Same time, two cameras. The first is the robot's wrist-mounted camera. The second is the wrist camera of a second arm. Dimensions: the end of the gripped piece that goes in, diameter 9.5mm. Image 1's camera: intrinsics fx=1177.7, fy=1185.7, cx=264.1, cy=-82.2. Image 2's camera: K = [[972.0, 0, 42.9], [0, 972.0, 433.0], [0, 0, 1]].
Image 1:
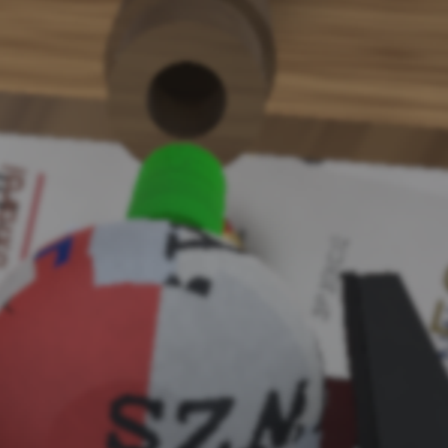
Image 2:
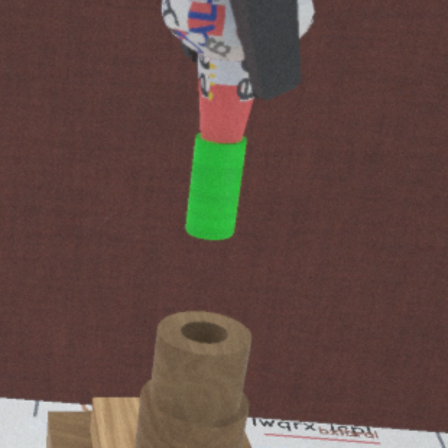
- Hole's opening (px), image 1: (186, 100)
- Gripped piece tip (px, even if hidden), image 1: (181, 185)
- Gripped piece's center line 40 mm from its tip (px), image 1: (142, 397)
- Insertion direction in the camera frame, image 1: [-0.03, -0.15, 0.99]
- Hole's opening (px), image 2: (204, 332)
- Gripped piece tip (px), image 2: (209, 231)
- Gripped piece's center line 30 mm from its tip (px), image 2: (229, 73)
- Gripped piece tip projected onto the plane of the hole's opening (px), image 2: (195, 333)
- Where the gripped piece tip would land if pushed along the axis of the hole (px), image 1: (188, 116)
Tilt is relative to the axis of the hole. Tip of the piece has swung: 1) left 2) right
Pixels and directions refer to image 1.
2
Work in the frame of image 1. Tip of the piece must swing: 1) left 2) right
1
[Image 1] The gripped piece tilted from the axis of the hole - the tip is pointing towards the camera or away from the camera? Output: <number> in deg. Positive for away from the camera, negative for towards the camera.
0
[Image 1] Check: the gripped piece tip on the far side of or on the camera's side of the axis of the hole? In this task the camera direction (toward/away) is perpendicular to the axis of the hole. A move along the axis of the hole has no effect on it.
Far side
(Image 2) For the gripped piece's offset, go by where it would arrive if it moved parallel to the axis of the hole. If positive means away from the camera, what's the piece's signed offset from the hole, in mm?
-0.9 mm
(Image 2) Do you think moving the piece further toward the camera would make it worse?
Yes
